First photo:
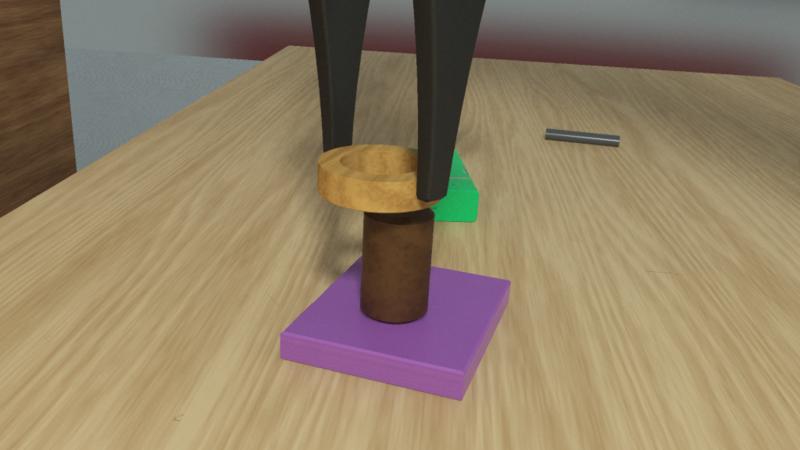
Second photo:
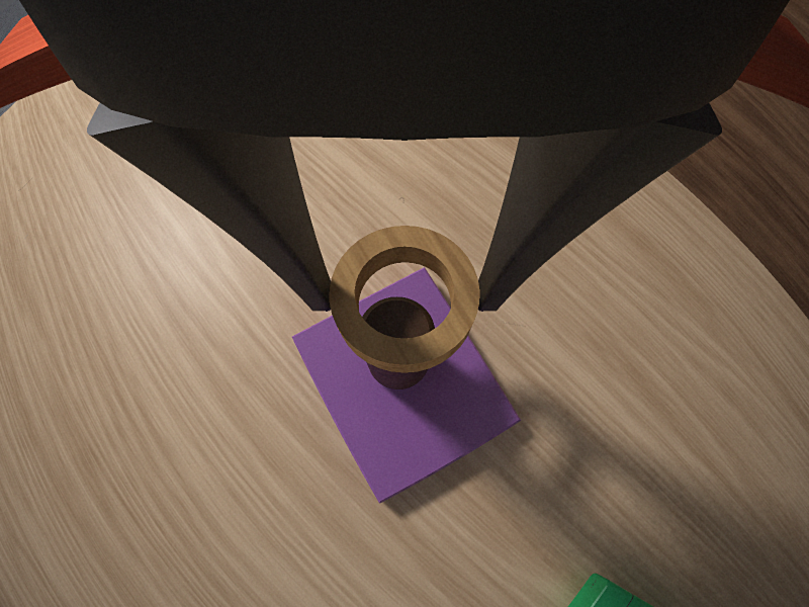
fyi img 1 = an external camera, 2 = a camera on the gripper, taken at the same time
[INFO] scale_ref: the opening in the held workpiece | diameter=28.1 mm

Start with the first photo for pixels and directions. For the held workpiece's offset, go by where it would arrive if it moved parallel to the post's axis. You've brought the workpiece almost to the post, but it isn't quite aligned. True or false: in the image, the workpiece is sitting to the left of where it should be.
True

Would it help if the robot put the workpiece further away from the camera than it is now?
Yes

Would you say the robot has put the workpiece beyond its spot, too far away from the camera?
No

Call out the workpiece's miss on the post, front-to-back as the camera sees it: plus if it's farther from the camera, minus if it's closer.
-2.5 mm
